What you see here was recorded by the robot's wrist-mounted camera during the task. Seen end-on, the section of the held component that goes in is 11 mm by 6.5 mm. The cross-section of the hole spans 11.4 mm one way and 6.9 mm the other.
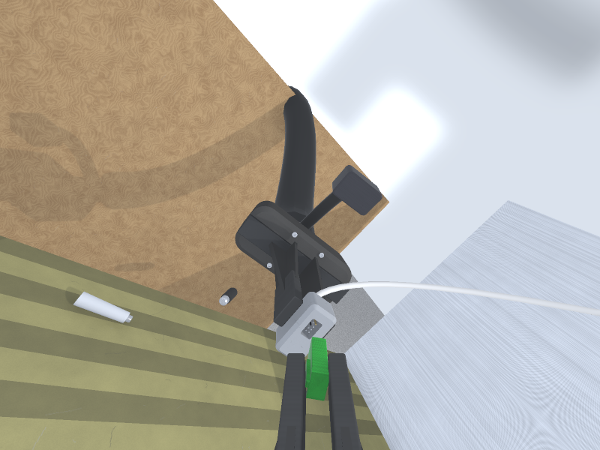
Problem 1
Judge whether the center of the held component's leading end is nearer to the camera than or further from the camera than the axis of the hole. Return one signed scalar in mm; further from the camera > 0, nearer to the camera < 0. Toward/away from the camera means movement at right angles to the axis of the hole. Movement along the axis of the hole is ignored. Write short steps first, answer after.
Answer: Tip at [316, 347], hole at [311, 329]
Gap along the axis ≈ 23.3 mm
Pushed straight in, it lands at [311, 317]
Its miss has a component of 11.8 px nearer to the camera
Scale that way ≈ 1.62 px/mm
Offset = 11.8 / 1.62 = 7.3 mm
Final answer: -7.3
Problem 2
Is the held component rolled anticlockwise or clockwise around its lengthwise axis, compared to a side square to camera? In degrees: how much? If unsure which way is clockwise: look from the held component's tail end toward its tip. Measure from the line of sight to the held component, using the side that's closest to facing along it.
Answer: 12° clockwise
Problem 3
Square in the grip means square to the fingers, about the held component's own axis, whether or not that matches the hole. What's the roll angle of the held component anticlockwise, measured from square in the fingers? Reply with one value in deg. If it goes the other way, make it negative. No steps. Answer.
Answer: -12
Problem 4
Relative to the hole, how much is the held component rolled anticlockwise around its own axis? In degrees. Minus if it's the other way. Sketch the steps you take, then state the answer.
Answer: Across its tip, its midline runs from [309, 346] to [324, 348]
Matched to the hole, that would run from [311, 343] to [322, 351]
So it's rolled about 30° anticlockwise
Final answer: 30
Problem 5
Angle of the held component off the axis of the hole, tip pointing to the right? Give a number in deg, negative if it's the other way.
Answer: 7
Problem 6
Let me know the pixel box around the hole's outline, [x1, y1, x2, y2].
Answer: [299, 318, 322, 339]
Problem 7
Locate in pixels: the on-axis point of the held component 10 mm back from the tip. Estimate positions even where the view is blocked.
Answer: [317, 365]
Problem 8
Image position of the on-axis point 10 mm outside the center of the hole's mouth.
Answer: [313, 341]
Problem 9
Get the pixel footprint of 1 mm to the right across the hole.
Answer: 1.8
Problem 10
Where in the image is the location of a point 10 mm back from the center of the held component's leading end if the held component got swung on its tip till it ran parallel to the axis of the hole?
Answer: [320, 364]
